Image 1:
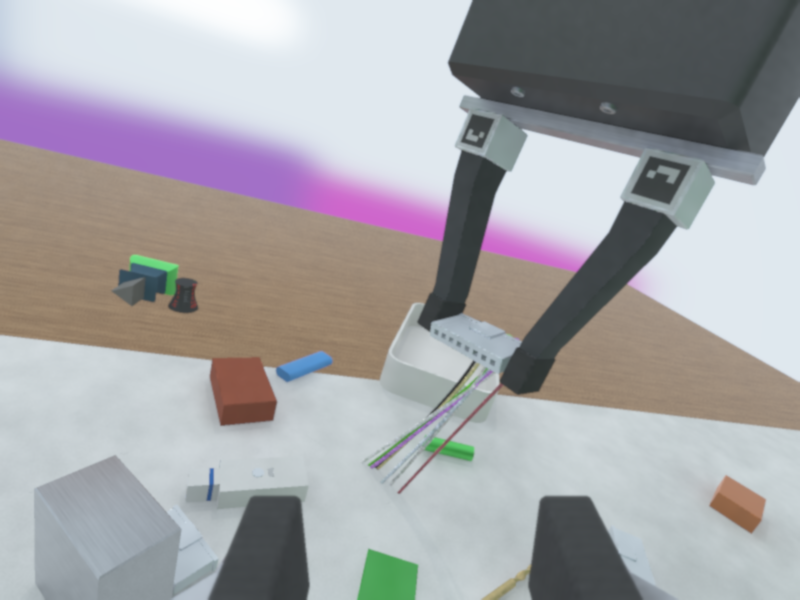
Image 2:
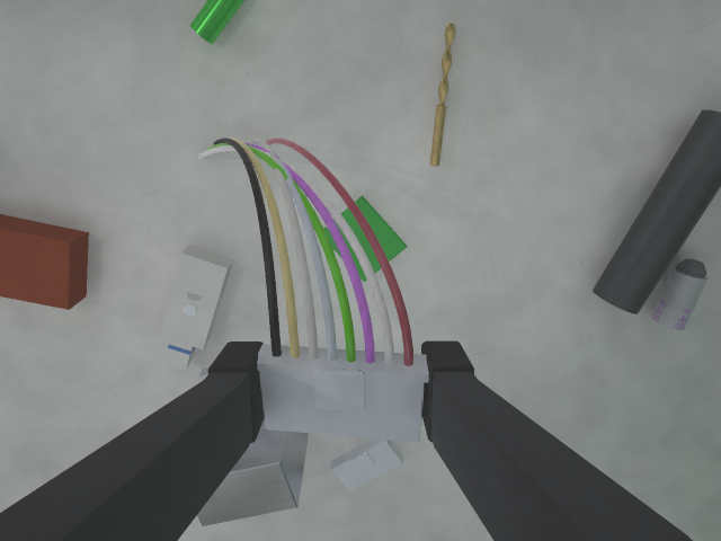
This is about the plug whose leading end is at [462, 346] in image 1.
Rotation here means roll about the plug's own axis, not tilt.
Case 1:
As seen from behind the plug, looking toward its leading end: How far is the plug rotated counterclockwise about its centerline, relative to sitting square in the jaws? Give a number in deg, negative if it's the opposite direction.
-7
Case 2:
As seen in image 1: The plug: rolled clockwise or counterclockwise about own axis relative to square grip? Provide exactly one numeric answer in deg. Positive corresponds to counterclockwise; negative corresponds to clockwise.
7
